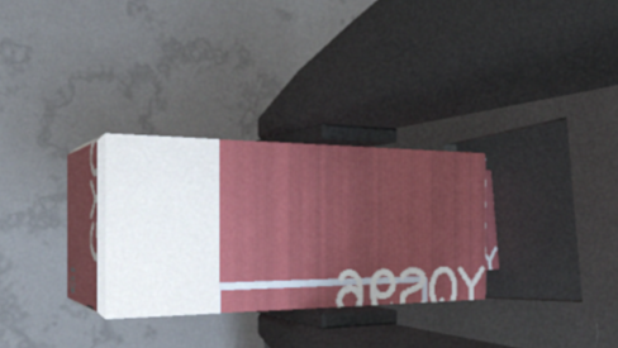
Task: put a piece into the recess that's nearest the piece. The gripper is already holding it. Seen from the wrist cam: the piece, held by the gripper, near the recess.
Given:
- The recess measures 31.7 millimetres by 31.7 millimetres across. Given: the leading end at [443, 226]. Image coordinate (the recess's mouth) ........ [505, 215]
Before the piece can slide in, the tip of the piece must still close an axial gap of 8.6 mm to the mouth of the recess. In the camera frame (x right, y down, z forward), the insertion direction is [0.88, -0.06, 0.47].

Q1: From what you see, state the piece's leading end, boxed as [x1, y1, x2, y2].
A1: [406, 159, 485, 293]
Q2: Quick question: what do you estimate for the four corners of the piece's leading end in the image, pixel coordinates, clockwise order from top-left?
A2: [406, 168], [485, 159], [485, 293], [406, 284]
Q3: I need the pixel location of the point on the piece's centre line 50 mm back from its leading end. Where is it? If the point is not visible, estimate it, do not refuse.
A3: [196, 226]
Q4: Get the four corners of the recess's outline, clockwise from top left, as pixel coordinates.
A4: [443, 144], [566, 116], [582, 302], [455, 297]
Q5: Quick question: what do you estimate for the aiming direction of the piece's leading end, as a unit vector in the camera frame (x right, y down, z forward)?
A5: [0.90, 0.00, 0.43]
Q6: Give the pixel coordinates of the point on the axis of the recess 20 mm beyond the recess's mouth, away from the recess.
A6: [421, 221]
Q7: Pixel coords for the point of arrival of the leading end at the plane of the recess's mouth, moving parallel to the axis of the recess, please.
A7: [477, 223]
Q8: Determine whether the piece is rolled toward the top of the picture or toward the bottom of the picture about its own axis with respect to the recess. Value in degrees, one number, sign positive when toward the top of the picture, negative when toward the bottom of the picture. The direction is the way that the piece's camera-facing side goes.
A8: -3
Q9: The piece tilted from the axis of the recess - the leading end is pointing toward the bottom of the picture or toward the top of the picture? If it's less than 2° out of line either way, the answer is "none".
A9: down
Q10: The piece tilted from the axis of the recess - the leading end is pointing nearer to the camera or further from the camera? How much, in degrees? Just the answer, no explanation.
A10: nearer, 2°
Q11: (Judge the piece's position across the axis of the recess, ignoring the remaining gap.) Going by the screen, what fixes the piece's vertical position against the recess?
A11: Bring it higher
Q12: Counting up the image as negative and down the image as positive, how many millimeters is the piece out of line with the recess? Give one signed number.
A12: +1.2 mm
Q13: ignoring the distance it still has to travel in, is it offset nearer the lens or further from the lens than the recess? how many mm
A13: further from the lens, 7.9 mm
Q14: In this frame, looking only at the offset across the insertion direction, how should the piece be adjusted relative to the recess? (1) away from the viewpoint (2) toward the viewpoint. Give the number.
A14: 2
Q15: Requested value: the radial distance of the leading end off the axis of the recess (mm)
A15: 7.9 mm
